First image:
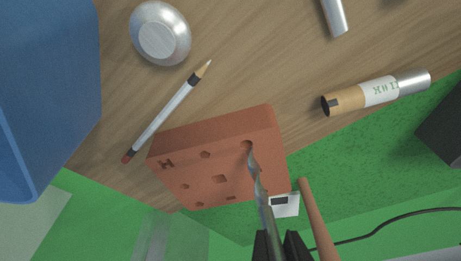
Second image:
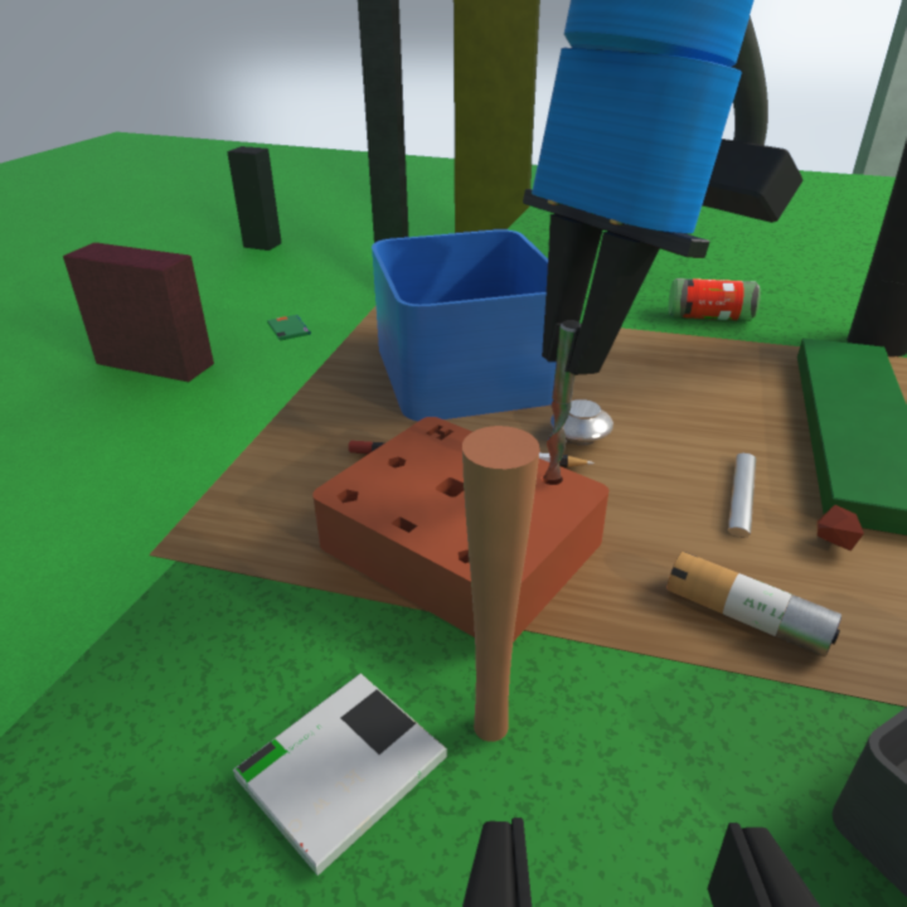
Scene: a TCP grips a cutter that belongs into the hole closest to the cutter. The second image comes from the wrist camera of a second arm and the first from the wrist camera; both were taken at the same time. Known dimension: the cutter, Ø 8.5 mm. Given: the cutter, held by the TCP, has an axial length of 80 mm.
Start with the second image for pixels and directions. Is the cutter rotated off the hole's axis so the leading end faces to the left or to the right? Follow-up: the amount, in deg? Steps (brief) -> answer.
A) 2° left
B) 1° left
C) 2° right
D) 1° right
Leading end at (551, 477)
50 mm back along its center line: (563, 387)
If it were straight, that would be at (560, 380)
The difference has a component of 3.9 px to the right
At about 2.42 px/mm, that's 3.9 / 2.42 = 1.6 mm
Its rear end leans asin(1.6 / 50) = 2° that way, so its leading end points to the left
Final answer: A
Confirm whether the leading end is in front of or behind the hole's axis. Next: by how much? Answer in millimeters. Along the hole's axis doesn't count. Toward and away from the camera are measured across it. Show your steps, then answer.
The second image: leading end at (551, 477), hole at (552, 478)
The first image: leading end at (249, 150), hole at (246, 144)
Let g be the gap along the axis, d the offset away from the second image's camera, and s the offset to the right in the second image
s ≈ -0.2 mm
In the second image it looks 0.7 mm out along the axis: 0.81 g + 0.59 d = 0.7
In the first image it looks 4.3 mm out along the axis: 0.71 g - 0.56 d - 0.43 s = 4.3
Solving: g = 3.3 mm, d = -3.3 mm
Final answer: In front, 3.3 mm
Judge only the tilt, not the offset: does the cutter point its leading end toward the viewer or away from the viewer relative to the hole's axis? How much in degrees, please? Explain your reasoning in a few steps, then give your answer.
Leading end at (551, 477)
50 mm back along its center line: (563, 387)
If it were straight, that would be at (560, 380)
The difference has a component of 5.8 px toward the viewer
At about 1.15 px/mm, that's 5.8 / 1.15 = 5.0 mm
Its rear end leans asin(5.0 / 50) = 6° that way, so its leading end points away from the viewer
Final answer: Away, 6°
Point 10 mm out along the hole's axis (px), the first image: (247, 154)
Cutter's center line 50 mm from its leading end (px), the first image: (266, 217)
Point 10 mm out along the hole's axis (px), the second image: (553, 461)
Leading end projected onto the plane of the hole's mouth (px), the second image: (551, 482)
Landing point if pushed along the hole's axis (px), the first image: (249, 147)
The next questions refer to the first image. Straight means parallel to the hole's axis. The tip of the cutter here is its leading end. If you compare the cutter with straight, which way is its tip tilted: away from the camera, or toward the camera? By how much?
Toward the camera, 3 degrees
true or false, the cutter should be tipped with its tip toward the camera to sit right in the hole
false
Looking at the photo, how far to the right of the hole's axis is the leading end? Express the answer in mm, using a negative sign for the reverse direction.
1.9
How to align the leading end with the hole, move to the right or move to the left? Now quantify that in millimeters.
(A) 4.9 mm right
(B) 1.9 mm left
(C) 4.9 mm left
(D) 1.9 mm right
B
